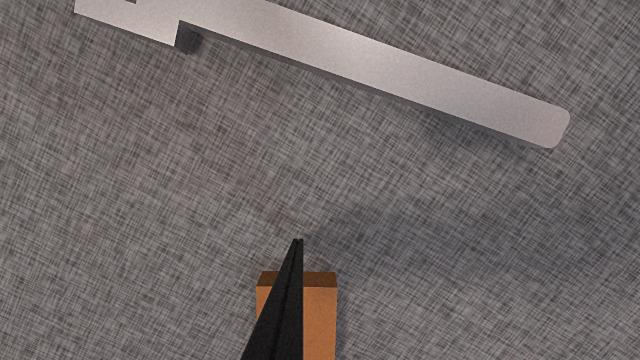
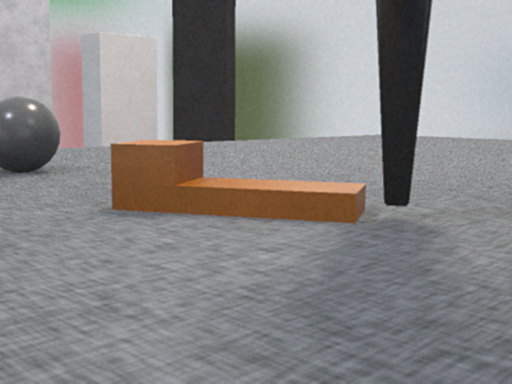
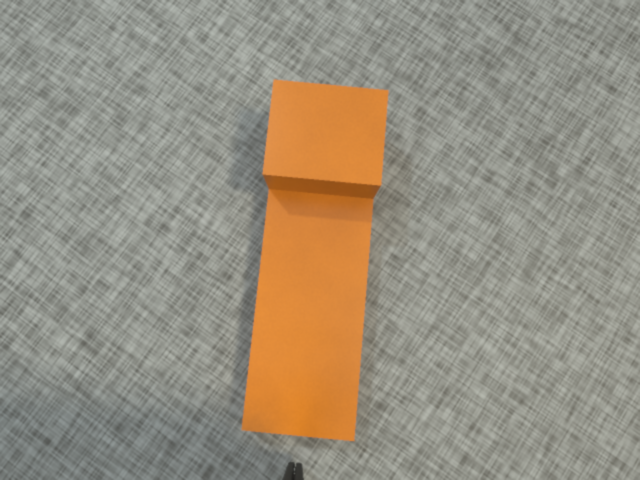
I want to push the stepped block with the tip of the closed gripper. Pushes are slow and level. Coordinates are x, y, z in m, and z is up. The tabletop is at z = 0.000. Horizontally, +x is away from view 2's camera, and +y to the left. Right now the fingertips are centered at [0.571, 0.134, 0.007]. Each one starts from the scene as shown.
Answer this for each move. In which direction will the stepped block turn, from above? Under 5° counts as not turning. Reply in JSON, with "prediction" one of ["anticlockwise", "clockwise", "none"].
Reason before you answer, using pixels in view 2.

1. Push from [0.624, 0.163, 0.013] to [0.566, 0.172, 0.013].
Center of mass: [216, 186]
Path: [334, 182] to [329, 195]
Looking along the push, its line passes 0.068 m left of the center of mass.
Pushing on the left turns it clockwise.
Answer: {"prediction": "clockwise"}

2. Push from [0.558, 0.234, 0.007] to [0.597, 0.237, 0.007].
Center of mass: [216, 186]
Path: [214, 207] to [214, 197]
Looking along the push, its line passes 0.001 m left of the center of mass.
That leaves almost no lever to turn it.
Answer: {"prediction": "none"}

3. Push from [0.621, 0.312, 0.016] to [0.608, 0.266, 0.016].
Center of mass: [216, 186]
Path: [97, 177] to [168, 180]
Looking along the push, its line passes 0.001 m left of the center of mass.
That leaves almost no lever to turn it.
Answer: {"prediction": "none"}
